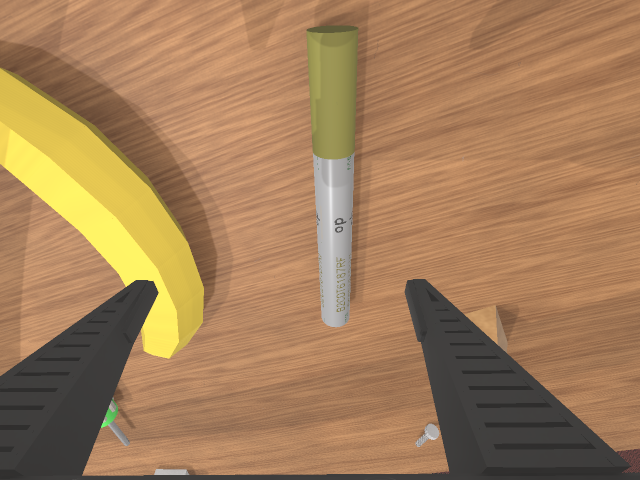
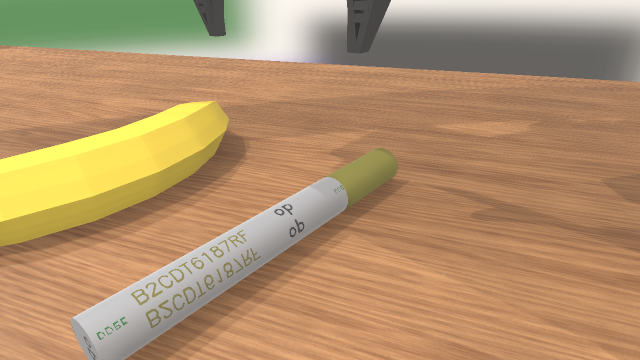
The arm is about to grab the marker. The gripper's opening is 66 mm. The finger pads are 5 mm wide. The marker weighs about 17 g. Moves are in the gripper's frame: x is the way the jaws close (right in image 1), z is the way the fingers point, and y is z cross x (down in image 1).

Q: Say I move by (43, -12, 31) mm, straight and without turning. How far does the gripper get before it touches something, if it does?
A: All the way

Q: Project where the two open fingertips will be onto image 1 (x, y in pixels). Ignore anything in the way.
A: (319, 188) and (528, 187)

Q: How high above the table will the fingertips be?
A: 38 mm

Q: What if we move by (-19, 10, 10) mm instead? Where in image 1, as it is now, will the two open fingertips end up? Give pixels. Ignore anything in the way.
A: (116, 283) and (332, 283)

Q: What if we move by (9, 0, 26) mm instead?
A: (214, 226) and (416, 226)

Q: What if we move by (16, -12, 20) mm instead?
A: (224, 207) and (452, 206)

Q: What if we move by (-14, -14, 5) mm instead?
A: (93, 233) and (356, 232)
